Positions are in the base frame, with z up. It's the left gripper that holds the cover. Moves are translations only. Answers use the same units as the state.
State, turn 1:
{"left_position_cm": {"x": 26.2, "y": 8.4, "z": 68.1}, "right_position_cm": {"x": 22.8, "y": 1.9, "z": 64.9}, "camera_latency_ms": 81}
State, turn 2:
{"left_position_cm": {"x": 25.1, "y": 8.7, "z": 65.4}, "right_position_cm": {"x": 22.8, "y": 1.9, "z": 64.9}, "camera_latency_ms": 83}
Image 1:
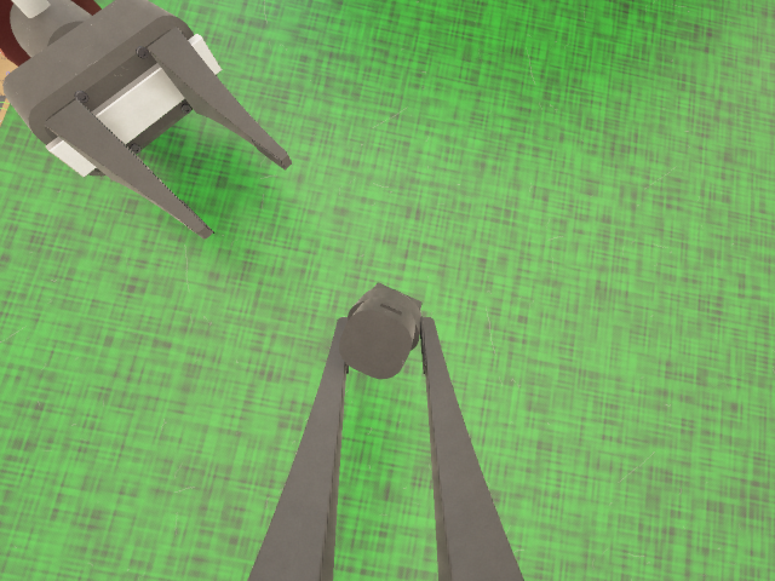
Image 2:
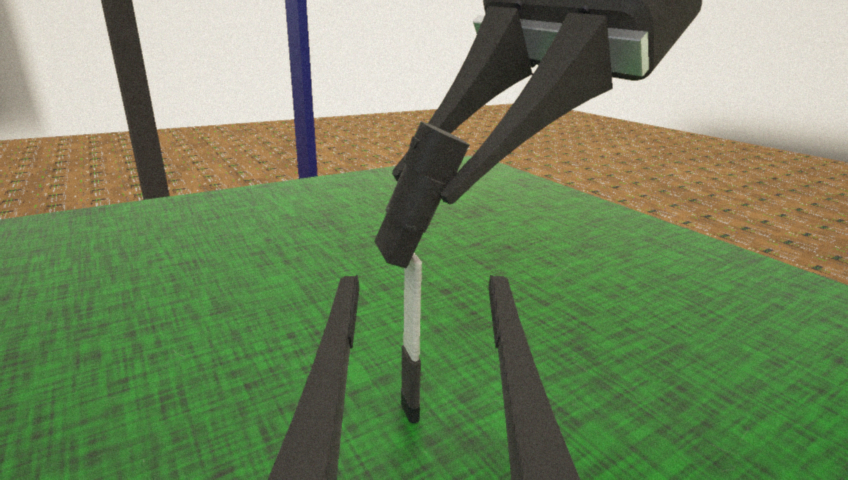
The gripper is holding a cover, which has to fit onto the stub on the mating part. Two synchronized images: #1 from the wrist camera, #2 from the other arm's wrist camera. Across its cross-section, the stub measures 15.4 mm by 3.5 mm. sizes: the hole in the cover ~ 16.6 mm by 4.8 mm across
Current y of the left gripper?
8.7 cm
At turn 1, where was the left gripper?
{"x": 26.2, "y": 8.4, "z": 68.1}
